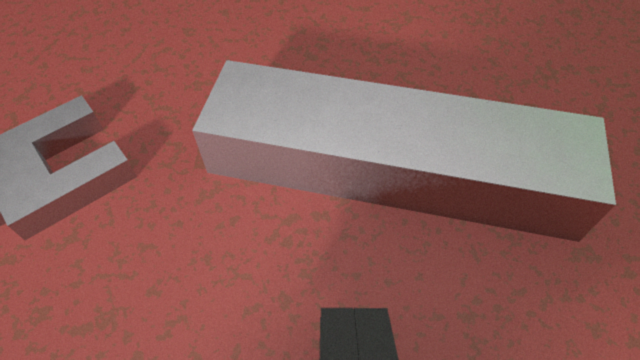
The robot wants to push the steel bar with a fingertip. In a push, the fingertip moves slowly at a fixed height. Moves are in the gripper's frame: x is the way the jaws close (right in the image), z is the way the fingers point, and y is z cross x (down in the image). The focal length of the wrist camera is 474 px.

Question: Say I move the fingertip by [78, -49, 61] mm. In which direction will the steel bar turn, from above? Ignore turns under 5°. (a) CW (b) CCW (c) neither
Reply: b

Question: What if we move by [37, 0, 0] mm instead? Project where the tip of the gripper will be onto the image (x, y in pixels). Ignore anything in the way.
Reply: [456, 326]
